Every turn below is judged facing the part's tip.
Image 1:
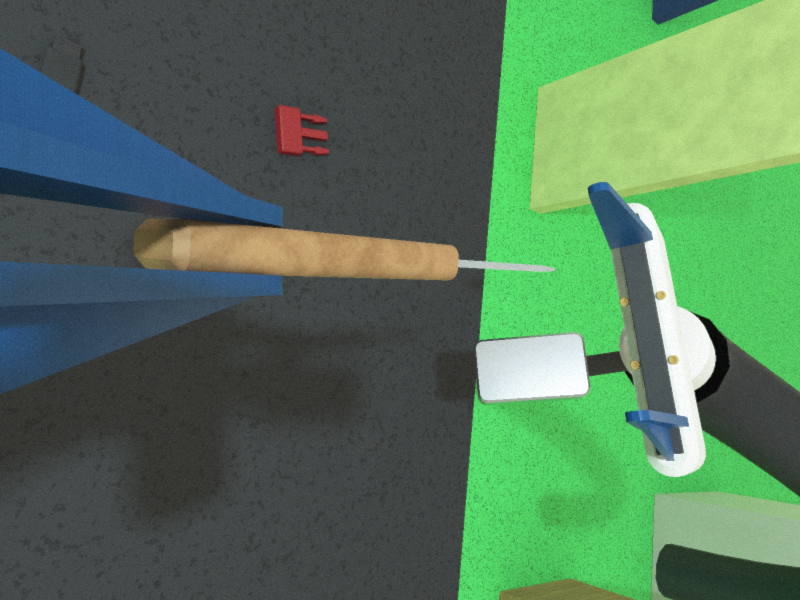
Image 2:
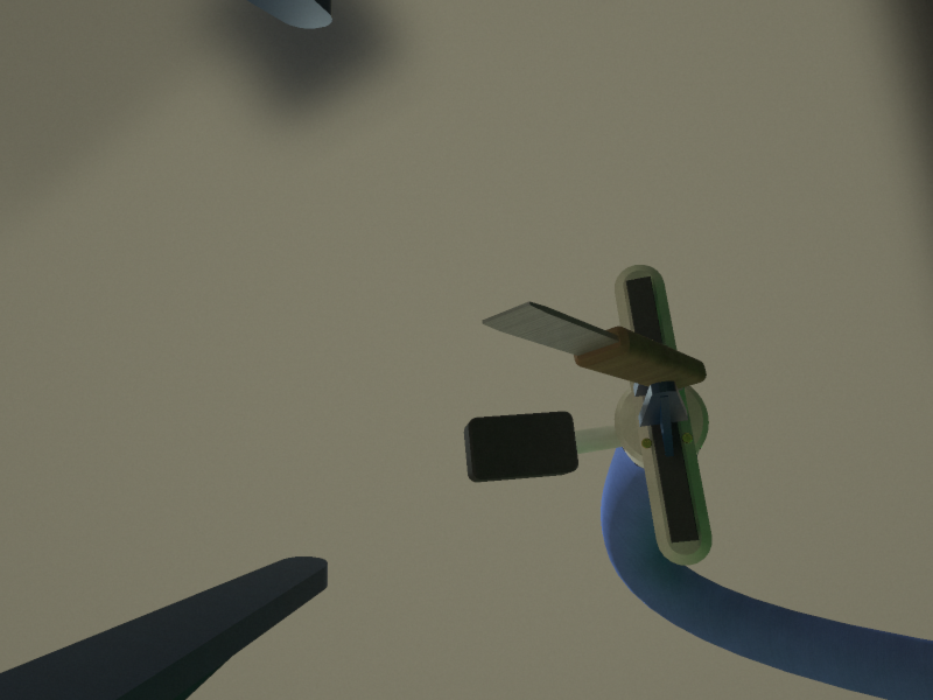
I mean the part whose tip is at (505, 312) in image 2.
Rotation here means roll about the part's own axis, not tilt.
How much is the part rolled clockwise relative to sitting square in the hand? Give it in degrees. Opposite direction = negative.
-4
